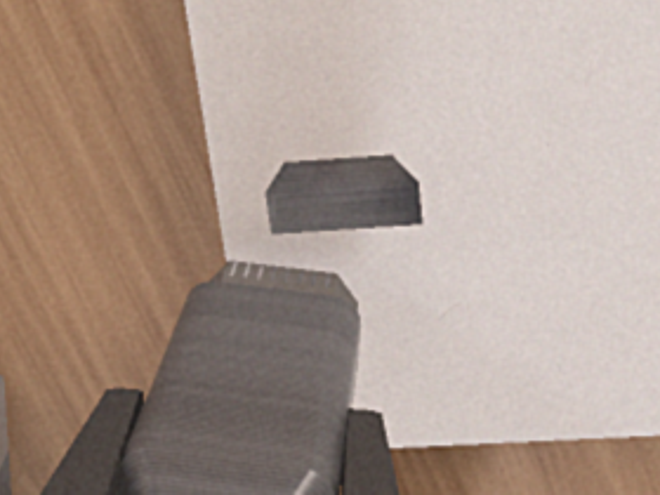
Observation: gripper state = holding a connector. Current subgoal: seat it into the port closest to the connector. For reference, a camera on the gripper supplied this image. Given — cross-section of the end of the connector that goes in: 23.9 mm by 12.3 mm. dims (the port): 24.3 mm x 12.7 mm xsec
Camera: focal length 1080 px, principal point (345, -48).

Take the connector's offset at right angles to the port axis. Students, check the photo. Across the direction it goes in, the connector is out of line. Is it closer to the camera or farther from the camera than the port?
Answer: Farther
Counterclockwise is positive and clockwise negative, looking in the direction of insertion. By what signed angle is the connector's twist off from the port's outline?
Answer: -10°
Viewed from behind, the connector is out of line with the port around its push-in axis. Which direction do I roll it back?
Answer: Counterclockwise
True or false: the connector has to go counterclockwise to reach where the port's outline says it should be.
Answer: True.
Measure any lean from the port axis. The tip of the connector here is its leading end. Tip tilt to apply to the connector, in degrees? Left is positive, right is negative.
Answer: +3°
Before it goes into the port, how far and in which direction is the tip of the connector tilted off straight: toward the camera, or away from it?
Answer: 2° toward the camera
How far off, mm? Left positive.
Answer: 6.9 mm
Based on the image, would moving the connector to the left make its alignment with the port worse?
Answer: Yes
